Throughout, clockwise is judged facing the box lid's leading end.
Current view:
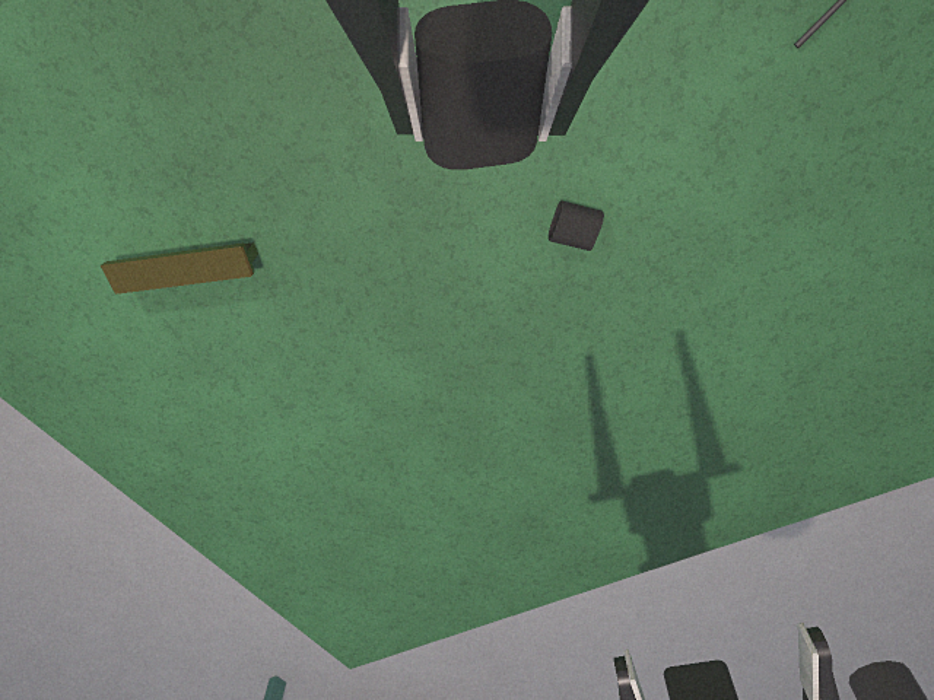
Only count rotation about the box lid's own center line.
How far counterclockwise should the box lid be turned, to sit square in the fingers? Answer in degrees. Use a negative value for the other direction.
10

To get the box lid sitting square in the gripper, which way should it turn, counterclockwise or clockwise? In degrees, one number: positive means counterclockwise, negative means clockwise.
10
